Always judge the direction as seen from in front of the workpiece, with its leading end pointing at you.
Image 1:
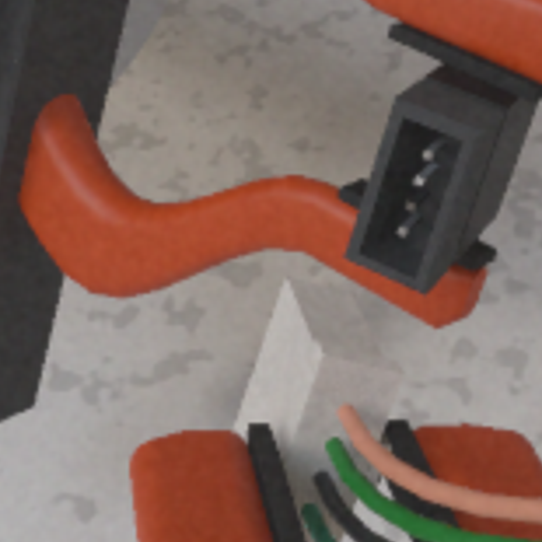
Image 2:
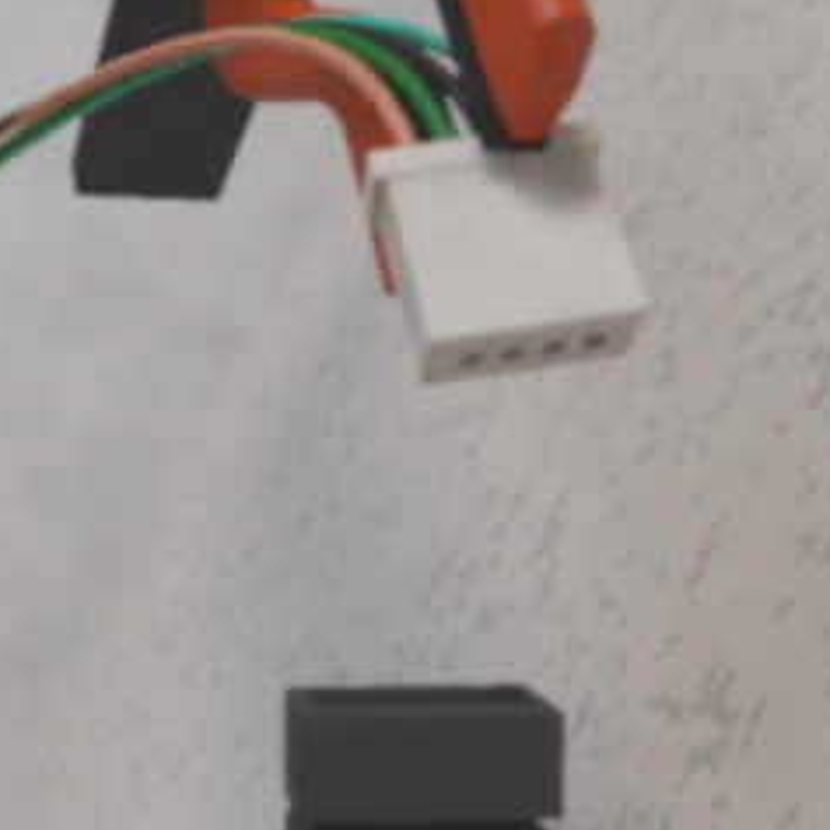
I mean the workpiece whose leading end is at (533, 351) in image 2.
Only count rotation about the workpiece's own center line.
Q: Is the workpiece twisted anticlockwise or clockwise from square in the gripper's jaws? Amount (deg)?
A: Anticlockwise, 16°
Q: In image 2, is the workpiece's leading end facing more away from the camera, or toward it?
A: Toward
